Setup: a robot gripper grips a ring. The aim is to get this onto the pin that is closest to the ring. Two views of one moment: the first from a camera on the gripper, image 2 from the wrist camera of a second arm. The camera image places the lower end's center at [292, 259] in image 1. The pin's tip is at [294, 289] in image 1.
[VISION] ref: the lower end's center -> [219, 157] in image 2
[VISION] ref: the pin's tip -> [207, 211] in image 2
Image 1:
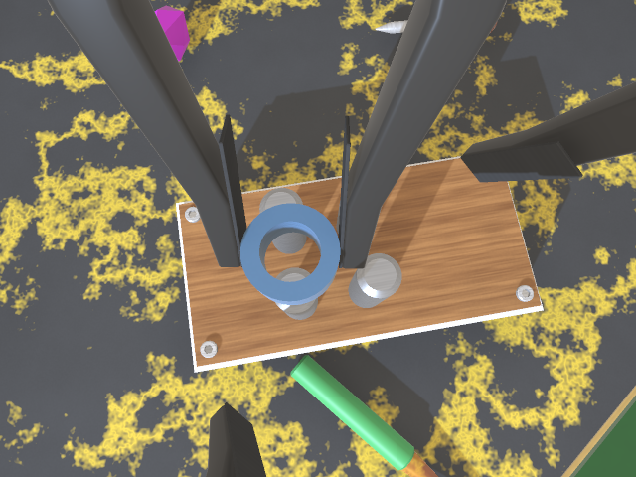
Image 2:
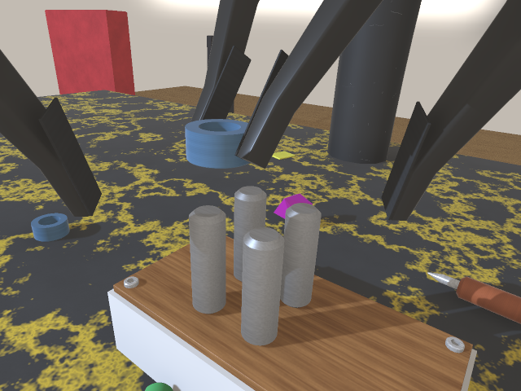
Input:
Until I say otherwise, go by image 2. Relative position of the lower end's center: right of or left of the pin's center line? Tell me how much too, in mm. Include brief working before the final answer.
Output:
Lower end at [219, 157], pin at [207, 211]
Gap along the axis ≈ 19.4 mm
Pushed straight on, it lands at [220, 207]
Its miss has a component of 12.9 px right
Scale that way ≈ 2.73 px/mm
Offset = 12.9 / 2.73 = 4.7 mm
Final answer: 4.7 mm right

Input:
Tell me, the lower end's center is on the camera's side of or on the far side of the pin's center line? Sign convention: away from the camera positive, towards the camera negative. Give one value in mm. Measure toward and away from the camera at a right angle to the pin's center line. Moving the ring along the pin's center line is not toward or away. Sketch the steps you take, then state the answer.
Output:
Lower end at [219, 157], pin at [207, 211]
Gap along the axis ≈ 19.4 mm
Pushed straight on, it lands at [220, 207]
Its miss has a component of 3.4 px away from the camera
Scale that way ≈ 1.2 px/mm
Offset = 3.4 / 1.2 = 2.8 mm
Final answer: 2.8

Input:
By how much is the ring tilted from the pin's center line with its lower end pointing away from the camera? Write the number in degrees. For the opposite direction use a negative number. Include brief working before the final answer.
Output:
If it were straight, the ring would be seen about 72° from end-on
It's seen about 72° from end-on
Its top leans 72 - 72 = 0°
Final answer: 0

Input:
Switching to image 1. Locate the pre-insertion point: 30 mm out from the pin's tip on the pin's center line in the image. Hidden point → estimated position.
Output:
[287, 274]

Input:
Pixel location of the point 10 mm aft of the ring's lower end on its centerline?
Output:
[290, 252]

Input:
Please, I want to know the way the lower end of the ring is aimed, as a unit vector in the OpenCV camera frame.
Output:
[0.00, 0.22, 0.98]

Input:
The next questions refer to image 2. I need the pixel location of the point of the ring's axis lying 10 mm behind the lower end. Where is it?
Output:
[219, 129]

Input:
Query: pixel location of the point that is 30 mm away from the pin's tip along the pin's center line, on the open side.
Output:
[205, 129]

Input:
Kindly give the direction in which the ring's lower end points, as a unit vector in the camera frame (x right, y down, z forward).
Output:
[-0.04, 0.91, 0.41]

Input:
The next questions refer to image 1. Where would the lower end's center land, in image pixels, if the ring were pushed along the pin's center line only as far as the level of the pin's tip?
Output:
[296, 271]

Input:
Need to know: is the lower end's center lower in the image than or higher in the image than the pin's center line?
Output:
Higher

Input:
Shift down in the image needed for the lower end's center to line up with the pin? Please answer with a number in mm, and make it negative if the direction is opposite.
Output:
5.5
